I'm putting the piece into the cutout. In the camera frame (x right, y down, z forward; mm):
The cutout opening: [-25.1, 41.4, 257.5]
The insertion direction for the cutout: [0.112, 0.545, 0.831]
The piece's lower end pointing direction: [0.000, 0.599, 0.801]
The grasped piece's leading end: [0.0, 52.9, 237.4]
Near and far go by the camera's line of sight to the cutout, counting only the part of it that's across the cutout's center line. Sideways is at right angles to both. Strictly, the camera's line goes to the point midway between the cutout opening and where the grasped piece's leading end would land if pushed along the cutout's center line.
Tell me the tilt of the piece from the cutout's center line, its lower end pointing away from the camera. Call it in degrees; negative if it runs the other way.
-1
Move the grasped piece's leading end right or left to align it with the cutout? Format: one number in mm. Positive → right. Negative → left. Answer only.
-16.6
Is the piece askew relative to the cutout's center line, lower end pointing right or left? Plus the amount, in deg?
7° left
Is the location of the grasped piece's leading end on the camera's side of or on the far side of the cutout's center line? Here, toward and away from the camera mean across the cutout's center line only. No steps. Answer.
camera's side
